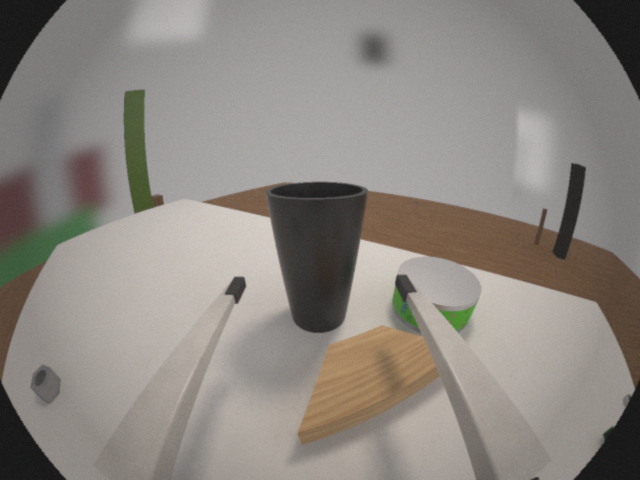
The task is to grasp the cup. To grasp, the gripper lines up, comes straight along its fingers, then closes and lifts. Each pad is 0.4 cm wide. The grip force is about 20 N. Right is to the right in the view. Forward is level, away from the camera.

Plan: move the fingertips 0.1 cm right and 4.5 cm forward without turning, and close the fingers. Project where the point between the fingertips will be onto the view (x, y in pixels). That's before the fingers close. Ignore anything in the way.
(321, 248)

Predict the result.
It's held firmly, and lifts cleanly.

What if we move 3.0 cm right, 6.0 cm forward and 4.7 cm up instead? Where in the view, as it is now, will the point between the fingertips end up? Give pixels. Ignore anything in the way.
(359, 181)

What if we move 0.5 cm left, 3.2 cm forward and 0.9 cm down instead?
(313, 267)

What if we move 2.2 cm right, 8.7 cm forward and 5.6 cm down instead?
(342, 278)
